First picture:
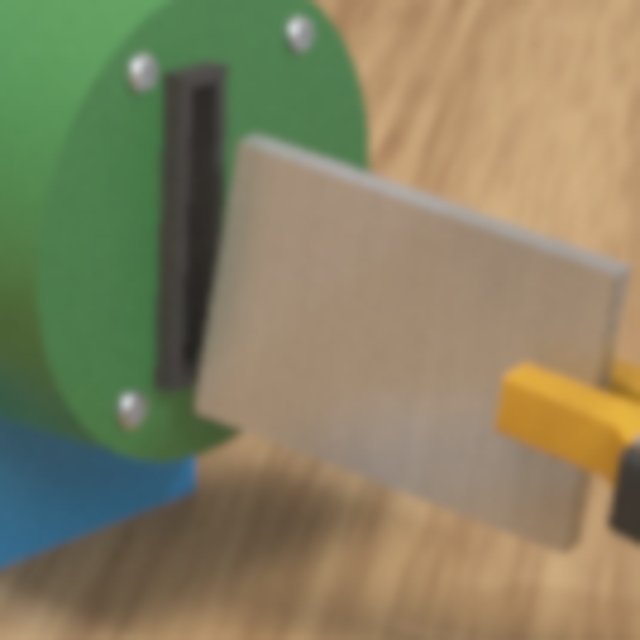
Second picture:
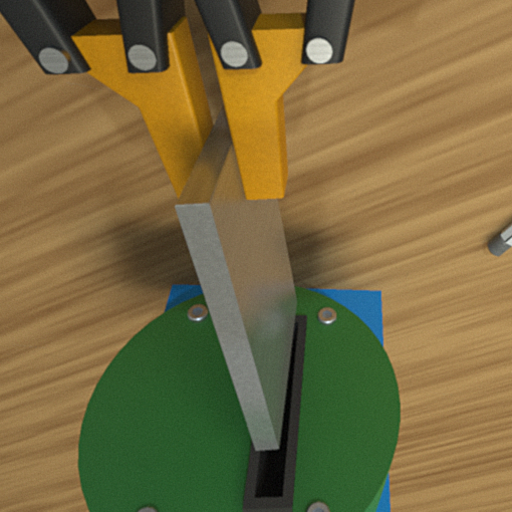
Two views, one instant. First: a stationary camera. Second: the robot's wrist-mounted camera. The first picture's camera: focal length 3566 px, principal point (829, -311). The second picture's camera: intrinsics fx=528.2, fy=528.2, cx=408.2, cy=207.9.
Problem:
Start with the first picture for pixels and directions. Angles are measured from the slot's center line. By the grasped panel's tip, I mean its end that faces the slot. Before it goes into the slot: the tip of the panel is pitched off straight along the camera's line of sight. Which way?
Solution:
Toward the lens

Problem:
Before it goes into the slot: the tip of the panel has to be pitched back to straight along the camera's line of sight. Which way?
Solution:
Away from the lens

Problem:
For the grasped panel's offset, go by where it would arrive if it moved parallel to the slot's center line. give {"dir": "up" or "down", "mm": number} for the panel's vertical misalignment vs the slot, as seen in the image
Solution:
{"dir": "down", "mm": 6.6}

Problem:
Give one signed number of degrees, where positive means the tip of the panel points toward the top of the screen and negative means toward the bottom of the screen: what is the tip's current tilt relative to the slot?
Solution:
5

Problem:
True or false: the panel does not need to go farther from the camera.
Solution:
True

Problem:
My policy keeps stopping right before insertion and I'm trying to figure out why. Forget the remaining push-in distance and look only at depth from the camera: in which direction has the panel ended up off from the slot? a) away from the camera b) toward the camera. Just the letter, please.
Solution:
a
